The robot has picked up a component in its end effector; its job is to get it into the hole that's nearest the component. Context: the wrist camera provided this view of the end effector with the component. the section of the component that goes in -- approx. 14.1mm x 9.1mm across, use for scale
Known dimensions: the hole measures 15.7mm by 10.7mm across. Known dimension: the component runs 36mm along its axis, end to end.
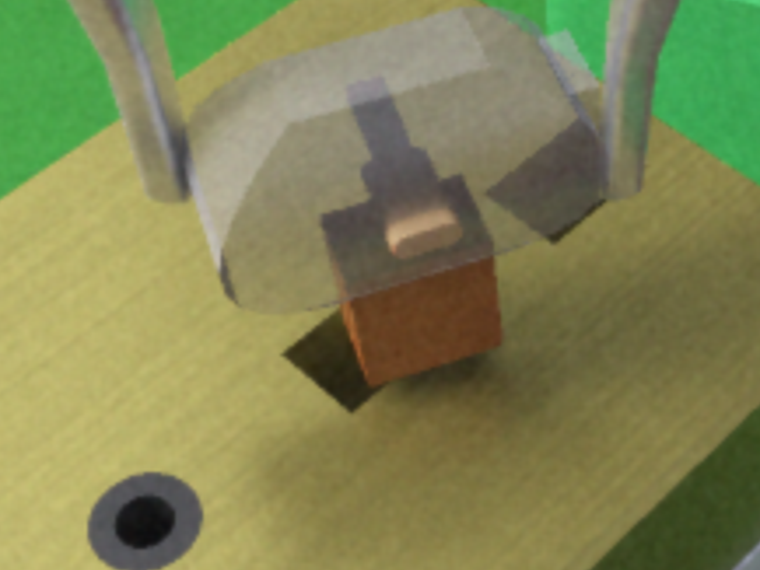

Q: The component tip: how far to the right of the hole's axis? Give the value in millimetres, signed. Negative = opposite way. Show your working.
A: Leading end at [423, 334], hole at [371, 338]
Gap along the axis ≈ 2.6 mm
Pushed straight in, it lands at [425, 349]
Its miss has a component of 51.2 px to the right
Scale that way ≈ 9.71 px/mm
Offset = 51.2 / 9.71 = 5.3 mm
Answer: +5.3
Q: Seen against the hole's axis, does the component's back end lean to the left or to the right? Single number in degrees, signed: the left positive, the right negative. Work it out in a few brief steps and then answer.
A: Leading end at [423, 334]
30 mm back along its center line: [385, 116]
If it were straight, that would be at [399, 126]
The difference has a component of 12.3 px to the left
At about 11.83 px/mm, that's 12.3 / 11.83 = 1.0 mm
Its back end leans asin(1.0 / 30) = 2° that way, so its leading end points to the right
Answer: +2
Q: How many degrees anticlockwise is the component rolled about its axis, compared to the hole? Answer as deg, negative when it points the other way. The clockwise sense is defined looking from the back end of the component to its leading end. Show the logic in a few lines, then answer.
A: Across its leading end, its midline runs from [360, 354] to [485, 315]
Matched to the hole, that would run from [375, 374] to [469, 296]
So it's rolled about 26° clockwise
Answer: -26
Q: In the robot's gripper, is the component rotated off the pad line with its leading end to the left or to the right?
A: right
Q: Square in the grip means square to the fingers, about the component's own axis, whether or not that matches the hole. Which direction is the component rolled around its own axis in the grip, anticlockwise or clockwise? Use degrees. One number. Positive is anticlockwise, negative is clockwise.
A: +18
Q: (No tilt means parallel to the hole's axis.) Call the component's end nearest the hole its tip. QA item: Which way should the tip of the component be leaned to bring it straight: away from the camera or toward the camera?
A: The tip should be leaned 3° away from the camera.
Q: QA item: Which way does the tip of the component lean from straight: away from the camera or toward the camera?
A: The tip leans 3° toward the camera.
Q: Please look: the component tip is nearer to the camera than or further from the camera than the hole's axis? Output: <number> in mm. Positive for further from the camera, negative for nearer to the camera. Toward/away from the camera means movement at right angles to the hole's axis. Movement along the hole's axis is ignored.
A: -2.3
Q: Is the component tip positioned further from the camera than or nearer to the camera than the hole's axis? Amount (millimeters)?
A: nearer, 2.3 mm
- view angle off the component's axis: 39 deg
